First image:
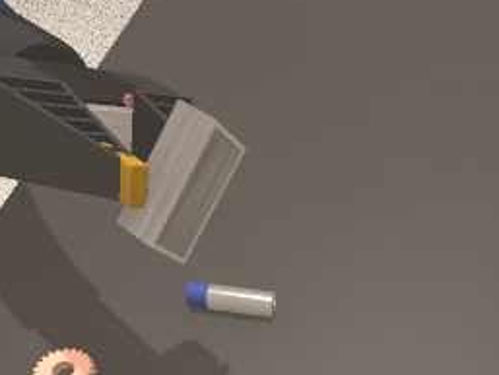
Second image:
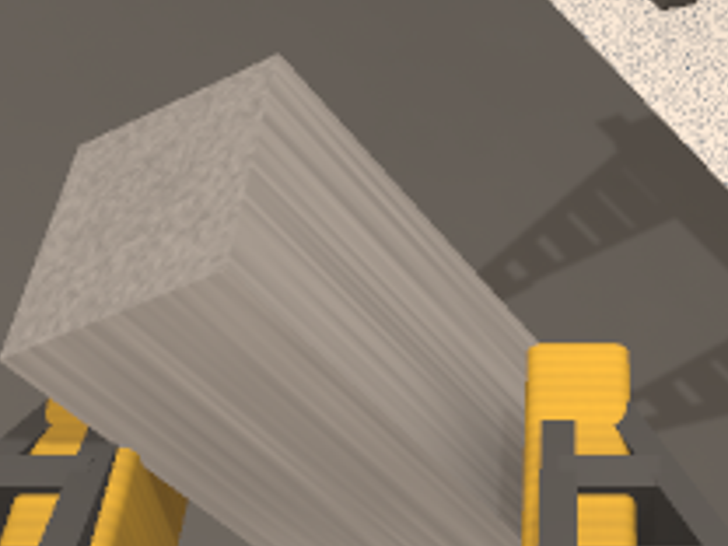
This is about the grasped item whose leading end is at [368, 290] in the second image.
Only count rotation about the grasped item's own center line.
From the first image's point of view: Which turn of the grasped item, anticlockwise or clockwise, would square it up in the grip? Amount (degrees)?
anticlockwise, 29°
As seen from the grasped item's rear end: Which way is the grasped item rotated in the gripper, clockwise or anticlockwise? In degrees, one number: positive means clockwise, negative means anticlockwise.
-29
